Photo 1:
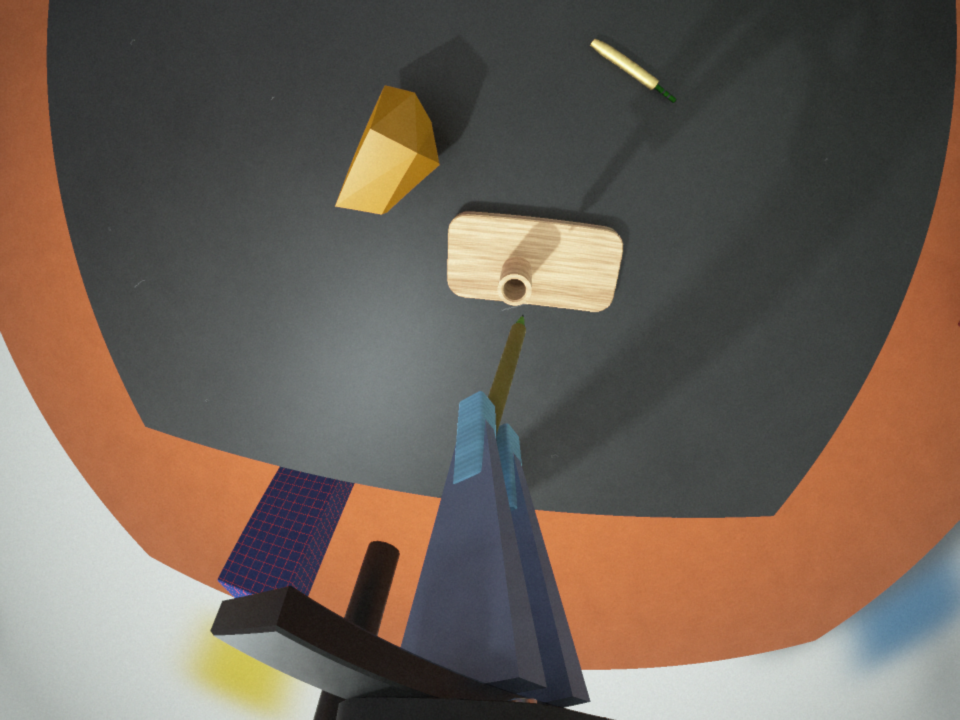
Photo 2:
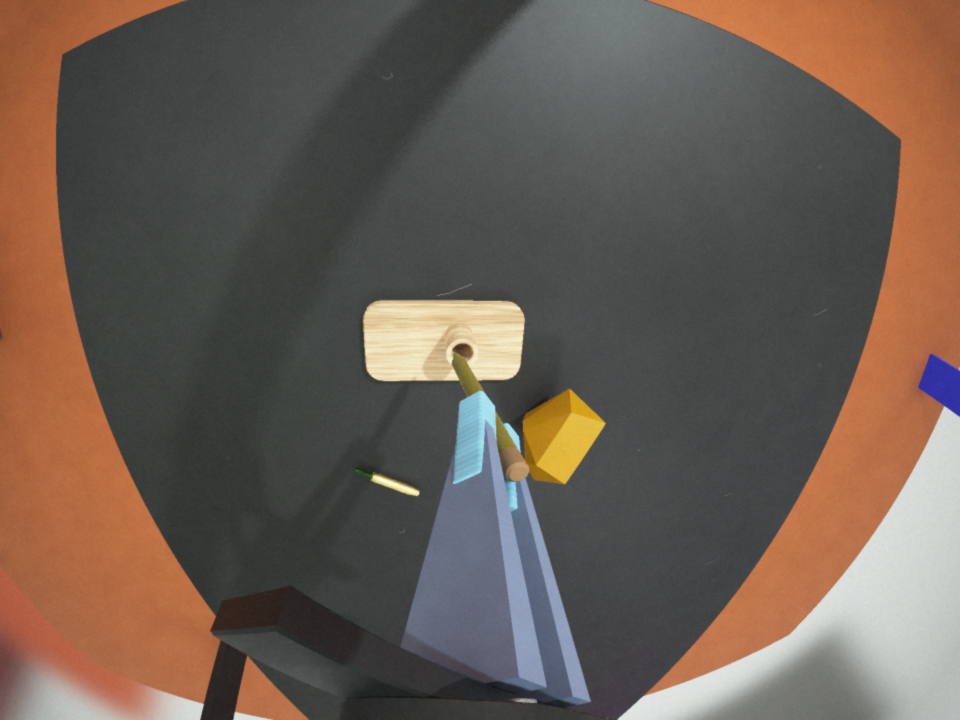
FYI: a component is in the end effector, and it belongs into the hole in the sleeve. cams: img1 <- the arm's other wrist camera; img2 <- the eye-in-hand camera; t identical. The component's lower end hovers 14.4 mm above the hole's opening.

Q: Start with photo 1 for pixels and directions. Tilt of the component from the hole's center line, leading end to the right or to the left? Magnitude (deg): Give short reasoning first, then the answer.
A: Leading end at (523, 314)
50 mm back along its center line: (503, 379)
If it were straight, that would be at (518, 373)
The difference has a component of 14.2 px to the left
At about 2.51 px/mm, that's 14.2 / 2.51 = 5.7 mm
Its back end leans asin(5.7 / 50) = 7° that way, so its leading end points to the right
So: Right, 7°

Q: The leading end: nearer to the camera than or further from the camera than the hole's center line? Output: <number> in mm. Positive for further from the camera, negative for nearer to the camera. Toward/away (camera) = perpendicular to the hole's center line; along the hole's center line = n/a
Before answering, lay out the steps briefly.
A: Photo 1: leading end at (523, 314), hole at (514, 290)
Photo 2: leading end at (454, 353), hole at (462, 353)
Let g be the gap along the axis, d the offset away from photo 1's camera, and s the offset to the right in photo 1
s ≈ 5.6 mm
In photo 1 it looks 11.7 mm out along the axis: 0.41 g + 0.91 d - 0.03 s = 11.7
In photo 2 it looks -0.9 mm out along the axis: 0.41 g - 0.89 d - 0.18 s = -0.9
Solving: g = 14.4 mm, d = 6.5 mm
So: 6.5

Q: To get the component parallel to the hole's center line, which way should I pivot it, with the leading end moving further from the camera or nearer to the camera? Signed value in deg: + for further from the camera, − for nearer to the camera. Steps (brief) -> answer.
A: Leading end at (523, 314)
50 mm back along its center line: (503, 379)
If it were straight, that would be at (518, 373)
The difference has a component of 7.8 px further from the camera
At about 2.03 px/mm, that's 7.8 / 2.03 = 3.8 mm
Its back end leans asin(3.8 / 50) = 4° that way, so its leading end points nearer to the camera
So: 4
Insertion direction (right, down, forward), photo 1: [0.13, -0.56, 0.82]
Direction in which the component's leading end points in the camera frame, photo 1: [0.24, -0.60, 0.76]
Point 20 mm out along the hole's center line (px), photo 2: (465, 369)
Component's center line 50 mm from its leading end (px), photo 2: (475, 393)
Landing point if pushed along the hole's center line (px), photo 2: (452, 343)
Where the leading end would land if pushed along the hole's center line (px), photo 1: (524, 302)

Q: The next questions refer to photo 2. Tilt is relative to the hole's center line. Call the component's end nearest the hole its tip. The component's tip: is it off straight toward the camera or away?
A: Away, by 3°.

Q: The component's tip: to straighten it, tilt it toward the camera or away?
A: Toward, by 3°.
